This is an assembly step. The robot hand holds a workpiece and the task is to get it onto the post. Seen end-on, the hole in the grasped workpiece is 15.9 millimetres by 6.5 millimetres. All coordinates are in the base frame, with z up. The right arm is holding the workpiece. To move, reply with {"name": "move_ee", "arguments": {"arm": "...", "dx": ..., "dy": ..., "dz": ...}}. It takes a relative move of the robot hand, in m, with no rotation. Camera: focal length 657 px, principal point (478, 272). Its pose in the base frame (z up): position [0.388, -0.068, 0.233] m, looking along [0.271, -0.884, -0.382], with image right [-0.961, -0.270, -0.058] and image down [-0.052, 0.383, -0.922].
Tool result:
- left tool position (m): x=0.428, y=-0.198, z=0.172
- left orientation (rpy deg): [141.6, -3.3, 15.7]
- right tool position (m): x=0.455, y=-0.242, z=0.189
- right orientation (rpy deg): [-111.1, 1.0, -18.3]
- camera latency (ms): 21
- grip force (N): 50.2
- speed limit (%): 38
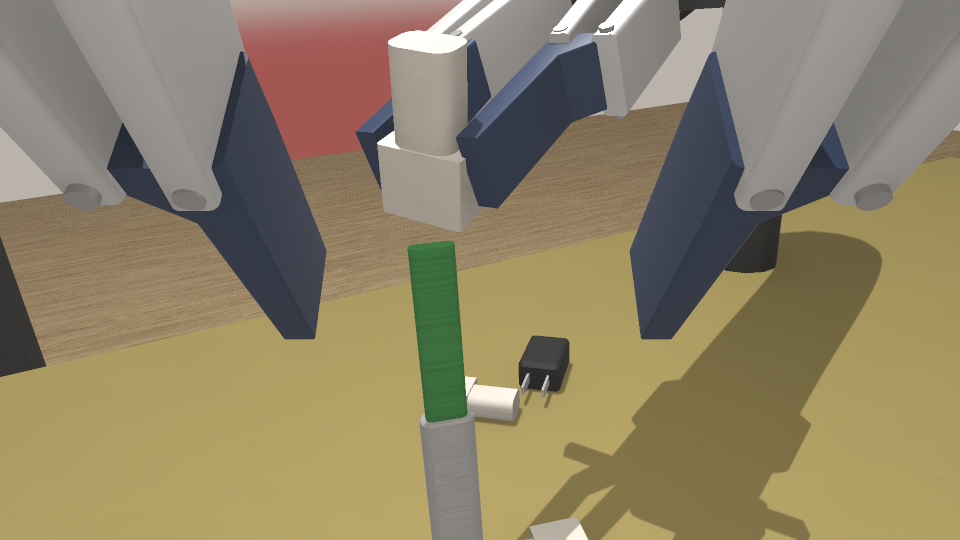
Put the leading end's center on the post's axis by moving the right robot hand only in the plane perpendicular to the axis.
{"name": "move_ee", "arguments": {"arm": "right", "dx": 0.002, "dy": -0.001, "dz": 0.000}}
